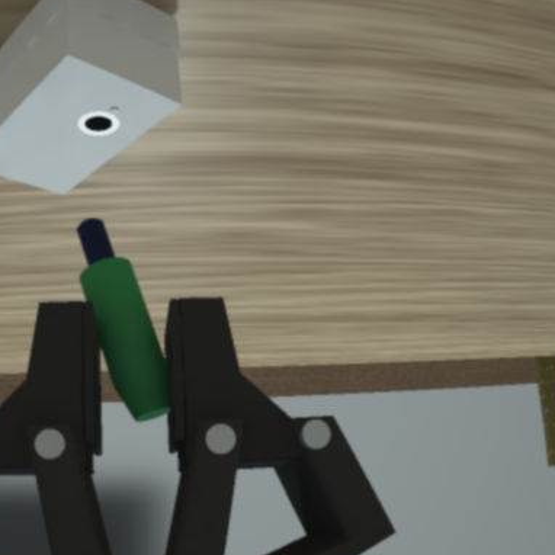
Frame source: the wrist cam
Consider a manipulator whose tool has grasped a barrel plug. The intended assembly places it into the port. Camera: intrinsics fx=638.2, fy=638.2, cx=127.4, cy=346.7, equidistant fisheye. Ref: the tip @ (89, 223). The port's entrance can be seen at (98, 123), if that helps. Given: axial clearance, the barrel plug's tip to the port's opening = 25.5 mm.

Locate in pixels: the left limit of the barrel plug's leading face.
(79, 225)
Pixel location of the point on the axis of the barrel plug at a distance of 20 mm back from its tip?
(119, 314)
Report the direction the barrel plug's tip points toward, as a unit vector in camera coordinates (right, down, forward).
[-0.30, -0.90, 0.31]
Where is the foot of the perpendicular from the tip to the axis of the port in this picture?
(99, 228)
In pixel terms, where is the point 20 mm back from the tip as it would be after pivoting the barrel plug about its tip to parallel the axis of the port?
(89, 321)
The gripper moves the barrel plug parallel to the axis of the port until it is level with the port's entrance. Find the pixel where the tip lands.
(89, 117)
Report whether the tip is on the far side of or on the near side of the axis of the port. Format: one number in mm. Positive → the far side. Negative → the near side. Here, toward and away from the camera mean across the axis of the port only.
-2.5
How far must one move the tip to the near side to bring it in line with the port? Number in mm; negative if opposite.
-2.5
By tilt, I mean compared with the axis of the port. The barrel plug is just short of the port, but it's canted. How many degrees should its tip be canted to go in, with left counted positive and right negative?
-15.8°
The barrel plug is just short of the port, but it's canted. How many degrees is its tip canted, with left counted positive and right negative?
+15.8°
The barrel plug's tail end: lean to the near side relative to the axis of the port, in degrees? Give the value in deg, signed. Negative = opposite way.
4.2
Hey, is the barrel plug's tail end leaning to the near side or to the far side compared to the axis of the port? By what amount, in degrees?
Near side, 4.2°
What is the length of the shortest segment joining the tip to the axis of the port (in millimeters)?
3.2 mm
